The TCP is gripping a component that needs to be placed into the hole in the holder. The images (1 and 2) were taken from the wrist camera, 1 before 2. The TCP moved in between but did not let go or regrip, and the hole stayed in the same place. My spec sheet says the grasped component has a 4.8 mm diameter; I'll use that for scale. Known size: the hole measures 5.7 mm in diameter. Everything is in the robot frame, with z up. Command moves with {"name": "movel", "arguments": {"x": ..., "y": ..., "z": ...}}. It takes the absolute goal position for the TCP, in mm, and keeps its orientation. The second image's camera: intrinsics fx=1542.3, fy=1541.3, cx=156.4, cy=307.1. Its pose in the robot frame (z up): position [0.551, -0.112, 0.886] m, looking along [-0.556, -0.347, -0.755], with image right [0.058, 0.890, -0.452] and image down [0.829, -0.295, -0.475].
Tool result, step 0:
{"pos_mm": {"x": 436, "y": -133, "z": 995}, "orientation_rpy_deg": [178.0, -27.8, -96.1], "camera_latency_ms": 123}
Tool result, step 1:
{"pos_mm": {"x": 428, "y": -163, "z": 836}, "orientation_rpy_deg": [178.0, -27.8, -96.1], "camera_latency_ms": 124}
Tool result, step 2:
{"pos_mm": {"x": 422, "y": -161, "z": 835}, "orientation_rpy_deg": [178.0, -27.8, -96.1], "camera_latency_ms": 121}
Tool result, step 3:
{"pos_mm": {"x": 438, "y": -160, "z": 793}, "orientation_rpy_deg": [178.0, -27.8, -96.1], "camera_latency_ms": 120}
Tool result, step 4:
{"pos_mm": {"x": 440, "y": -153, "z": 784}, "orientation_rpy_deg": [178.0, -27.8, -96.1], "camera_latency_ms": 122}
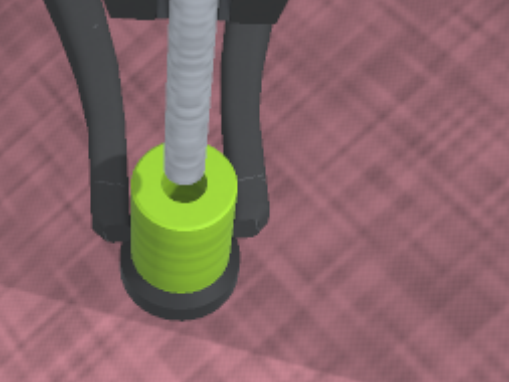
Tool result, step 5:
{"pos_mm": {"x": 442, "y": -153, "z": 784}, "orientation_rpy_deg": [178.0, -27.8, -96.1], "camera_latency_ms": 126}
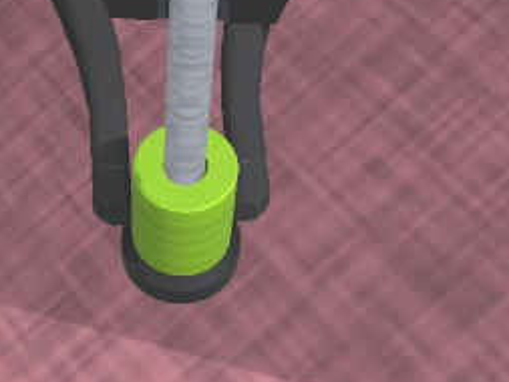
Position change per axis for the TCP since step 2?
{"x": 20, "y": 8, "z": -51}
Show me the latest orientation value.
[178.0, -27.8, -96.1]
